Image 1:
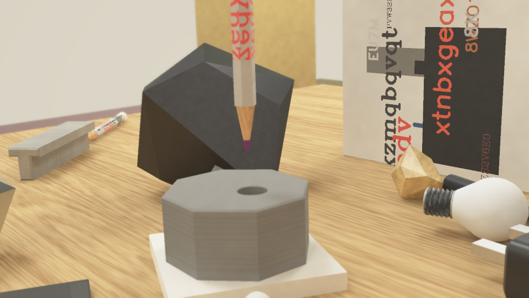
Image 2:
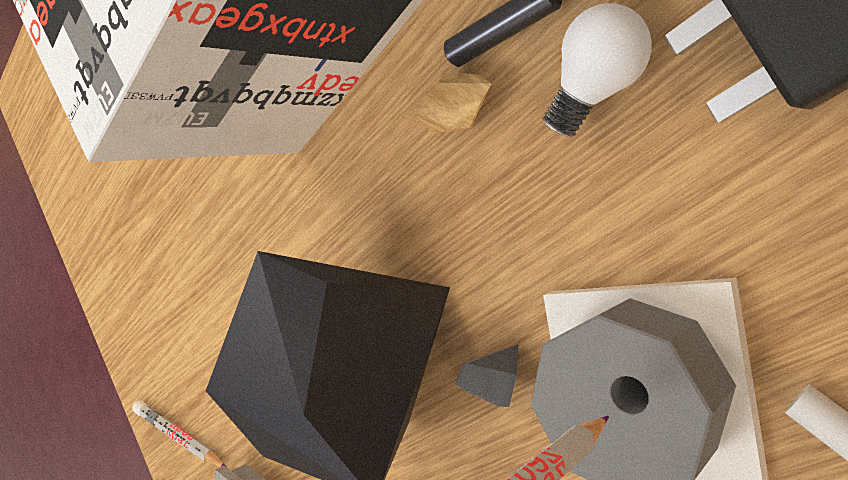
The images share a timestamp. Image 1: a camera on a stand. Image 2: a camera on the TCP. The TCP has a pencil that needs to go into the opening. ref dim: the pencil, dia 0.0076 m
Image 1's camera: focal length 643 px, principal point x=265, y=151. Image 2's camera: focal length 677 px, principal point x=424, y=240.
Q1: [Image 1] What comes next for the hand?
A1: Shift the pencil 0.12 cm right. Then slide it straight in.
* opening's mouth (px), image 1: x=252, y=190
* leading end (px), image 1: x=247, y=150
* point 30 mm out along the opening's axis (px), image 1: x=248, y=105
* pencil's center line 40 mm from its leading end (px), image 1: x=242, y=33
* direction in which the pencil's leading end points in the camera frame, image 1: [0.03, 0.97, 0.24]
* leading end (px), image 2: x=607, y=416
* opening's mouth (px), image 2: x=629, y=395
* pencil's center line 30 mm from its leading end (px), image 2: x=554, y=461
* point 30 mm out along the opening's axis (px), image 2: x=582, y=434
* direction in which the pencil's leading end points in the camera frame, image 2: [0.61, -0.13, 0.78]
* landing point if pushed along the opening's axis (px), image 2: x=628, y=399
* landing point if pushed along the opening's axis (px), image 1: x=248, y=190
